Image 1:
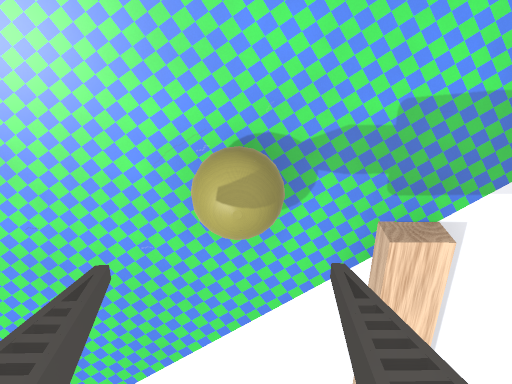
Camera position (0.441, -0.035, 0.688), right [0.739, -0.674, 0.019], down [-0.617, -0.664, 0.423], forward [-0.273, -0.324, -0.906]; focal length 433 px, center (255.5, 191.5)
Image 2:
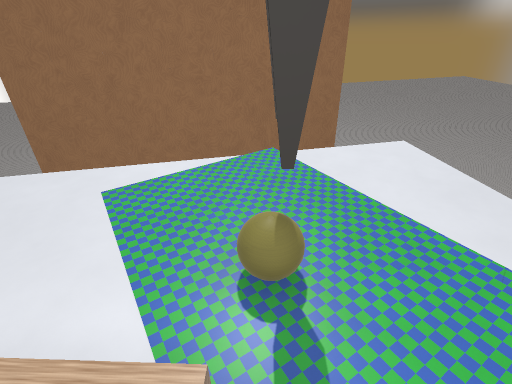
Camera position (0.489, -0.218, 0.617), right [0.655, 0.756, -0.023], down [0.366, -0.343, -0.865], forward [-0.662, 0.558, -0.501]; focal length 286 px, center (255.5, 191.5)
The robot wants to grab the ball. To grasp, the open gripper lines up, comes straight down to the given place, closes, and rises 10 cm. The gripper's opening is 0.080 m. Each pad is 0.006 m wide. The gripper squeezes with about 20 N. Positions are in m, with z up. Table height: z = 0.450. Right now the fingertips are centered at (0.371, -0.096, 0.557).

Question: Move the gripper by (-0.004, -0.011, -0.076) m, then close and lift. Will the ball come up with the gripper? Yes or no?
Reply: Yes

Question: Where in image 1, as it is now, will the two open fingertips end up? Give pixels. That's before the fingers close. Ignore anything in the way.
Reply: (163, 203) and (313, 203)

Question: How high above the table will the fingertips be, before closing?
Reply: 0.031 m

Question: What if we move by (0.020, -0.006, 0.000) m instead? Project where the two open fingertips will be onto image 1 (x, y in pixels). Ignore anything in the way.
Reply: (160, 249) and (385, 247)

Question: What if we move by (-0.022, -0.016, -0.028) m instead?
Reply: (124, 284) and (303, 282)

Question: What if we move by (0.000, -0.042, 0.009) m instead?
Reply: (191, 354) and (403, 351)

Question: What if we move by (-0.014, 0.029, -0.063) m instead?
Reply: (82, 174) and (248, 174)
